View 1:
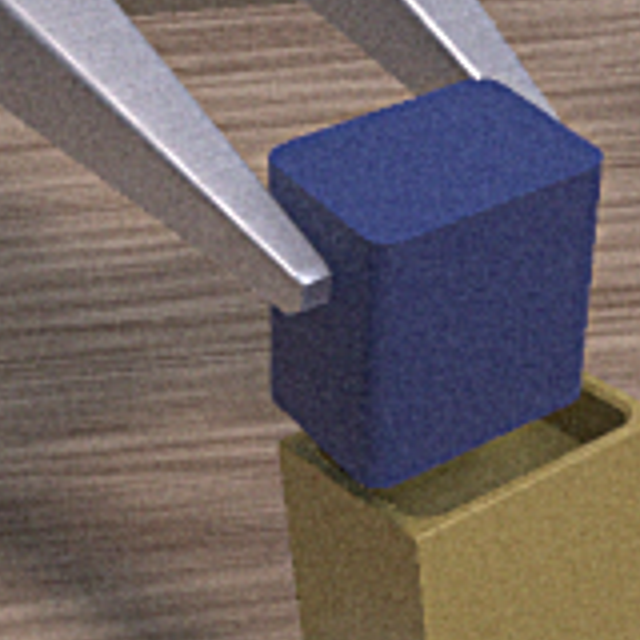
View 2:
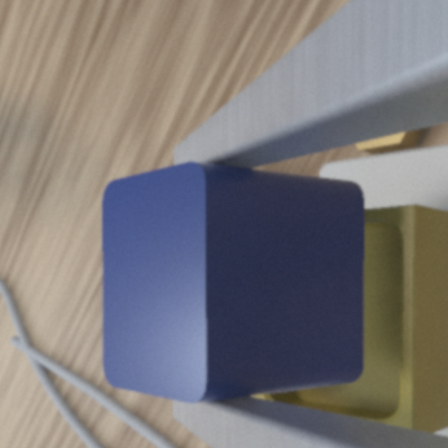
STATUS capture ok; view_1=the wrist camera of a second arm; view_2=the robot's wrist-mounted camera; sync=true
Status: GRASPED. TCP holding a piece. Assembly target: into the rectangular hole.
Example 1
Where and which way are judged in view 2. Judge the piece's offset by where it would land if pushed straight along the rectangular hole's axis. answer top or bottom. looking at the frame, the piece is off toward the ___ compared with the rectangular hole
top

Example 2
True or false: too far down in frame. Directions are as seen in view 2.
False

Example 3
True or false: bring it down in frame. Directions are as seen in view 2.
True

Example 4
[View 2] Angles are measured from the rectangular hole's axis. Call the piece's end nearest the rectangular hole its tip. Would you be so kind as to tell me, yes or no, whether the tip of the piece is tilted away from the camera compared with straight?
No
